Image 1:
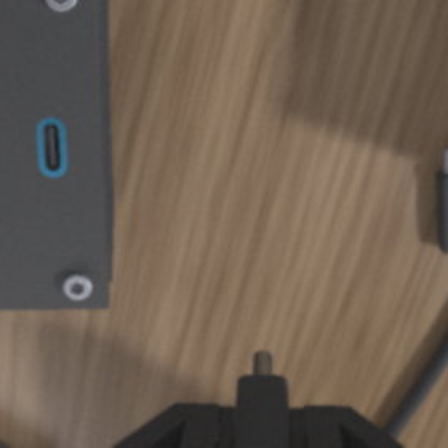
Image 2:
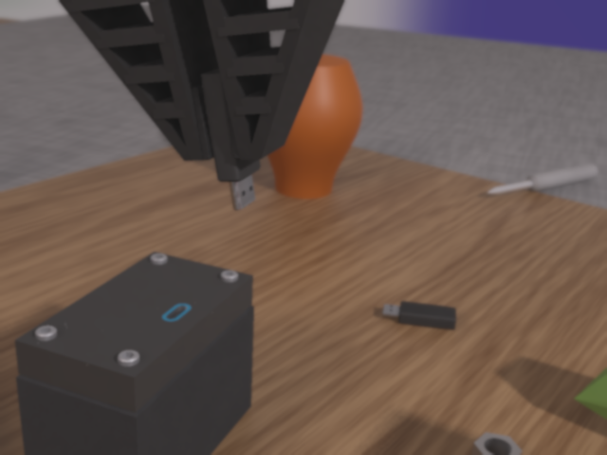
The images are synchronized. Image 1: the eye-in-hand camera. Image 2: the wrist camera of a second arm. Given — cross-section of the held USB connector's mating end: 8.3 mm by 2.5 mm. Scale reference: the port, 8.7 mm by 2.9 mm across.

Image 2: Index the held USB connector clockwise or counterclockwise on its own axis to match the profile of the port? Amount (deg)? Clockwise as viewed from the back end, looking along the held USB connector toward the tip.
0°
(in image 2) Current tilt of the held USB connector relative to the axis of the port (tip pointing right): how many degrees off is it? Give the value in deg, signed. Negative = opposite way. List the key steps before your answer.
Tip at (244, 204)
10 mm back along its center line: (237, 162)
If it were straight, that would be at (245, 162)
The difference has a component of 7.5 px left
At about 4.52 px/mm, that's 7.5 / 4.52 = 1.7 mm
Its back end leans asin(1.7 / 10) = 10° that way, so its tip points right
Answer: +10
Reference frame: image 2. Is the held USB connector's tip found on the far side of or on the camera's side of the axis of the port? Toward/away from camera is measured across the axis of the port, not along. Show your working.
Image 2: tip at (244, 204), port at (176, 312)
Image 1: tip at (262, 374), port at (51, 147)
Let g be the gap along the axis, d the offset away from image 2's camera, and s the offset to the right in image 2
s ≈ 16.8 mm
In image 2 it looks 23.7 mm out along the axis: 0.87 g + 0.48 d - 0.02 s = 23.7
In image 1 it looks 20.0 mm out along the axis: 0.34 g - 0.6 d - 0.72 s = 20.0
Solving: g = 43.5 mm, d = -28.8 mm
Answer: Camera's side
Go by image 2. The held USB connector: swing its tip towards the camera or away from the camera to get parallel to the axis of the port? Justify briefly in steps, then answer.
If it were straight, the held USB connector would be seen about 69° from end-on
It's seen about 74° from end-on
Its back end leans 74 - 69 = 5° away from the camera, so its tip points towards the camera
Answer: Away
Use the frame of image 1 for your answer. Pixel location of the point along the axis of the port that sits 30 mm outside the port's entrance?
(29, 220)
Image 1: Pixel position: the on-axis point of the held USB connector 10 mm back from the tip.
(261, 425)
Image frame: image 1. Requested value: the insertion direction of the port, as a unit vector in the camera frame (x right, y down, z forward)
[-0.20, -0.21, 0.96]
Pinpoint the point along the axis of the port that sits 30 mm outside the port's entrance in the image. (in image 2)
(175, 213)
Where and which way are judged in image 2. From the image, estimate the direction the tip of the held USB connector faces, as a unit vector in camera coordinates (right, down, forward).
[0.12, 0.94, 0.32]
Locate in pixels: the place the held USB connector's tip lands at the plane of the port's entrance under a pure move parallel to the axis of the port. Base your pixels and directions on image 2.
(240, 368)
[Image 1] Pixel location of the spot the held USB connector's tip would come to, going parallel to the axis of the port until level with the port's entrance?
(219, 231)
